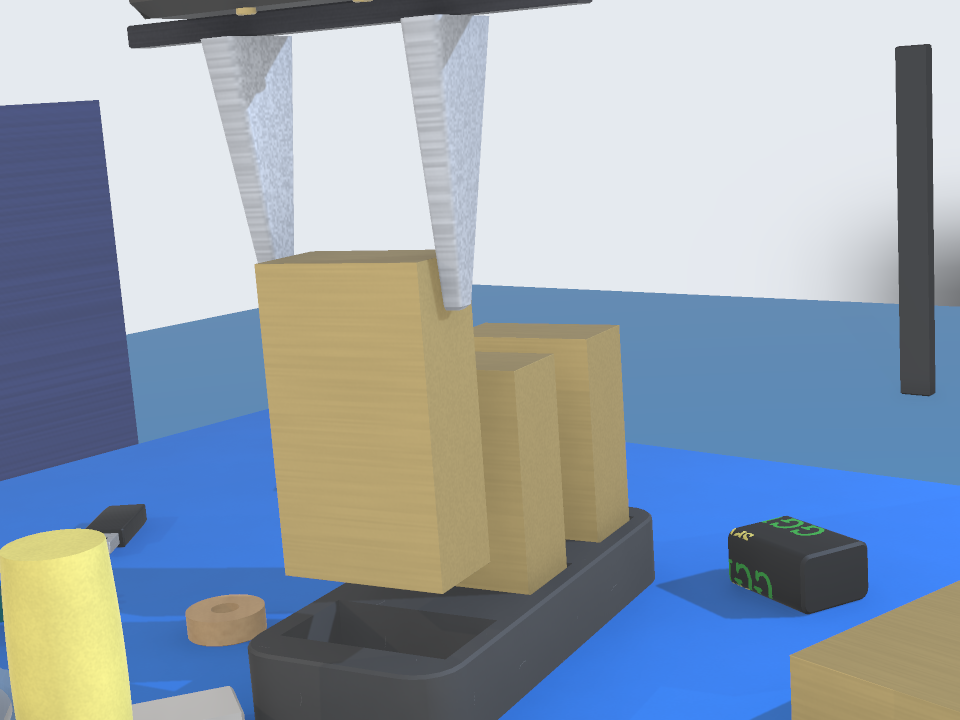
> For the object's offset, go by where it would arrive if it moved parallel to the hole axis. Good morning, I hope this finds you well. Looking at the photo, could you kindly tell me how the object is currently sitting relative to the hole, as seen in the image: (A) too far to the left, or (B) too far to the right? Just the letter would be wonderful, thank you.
B
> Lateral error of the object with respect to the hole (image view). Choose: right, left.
Right
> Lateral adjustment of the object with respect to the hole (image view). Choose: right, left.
Left
